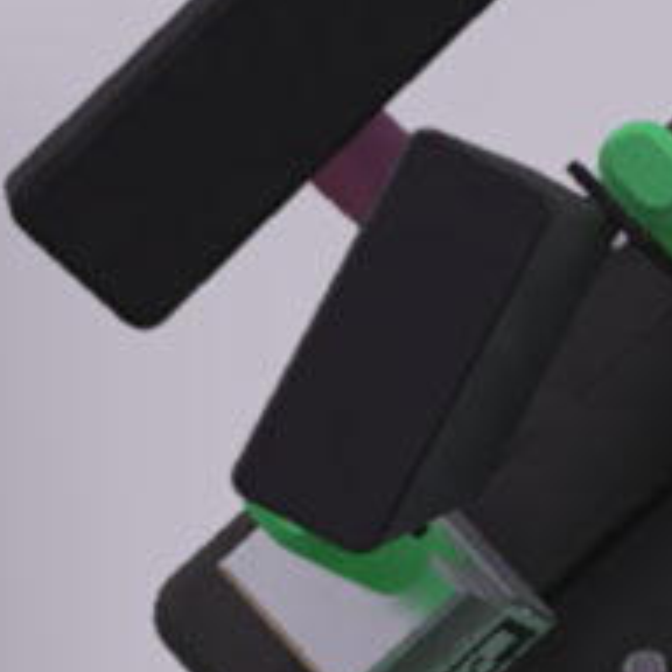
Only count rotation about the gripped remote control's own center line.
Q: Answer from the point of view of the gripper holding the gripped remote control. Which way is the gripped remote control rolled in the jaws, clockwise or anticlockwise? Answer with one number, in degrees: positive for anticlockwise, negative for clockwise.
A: -19
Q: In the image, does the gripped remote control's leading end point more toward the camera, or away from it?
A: toward
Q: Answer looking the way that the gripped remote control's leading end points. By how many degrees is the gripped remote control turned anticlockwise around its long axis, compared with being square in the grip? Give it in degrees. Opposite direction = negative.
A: -19
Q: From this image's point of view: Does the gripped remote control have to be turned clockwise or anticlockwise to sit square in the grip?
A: clockwise
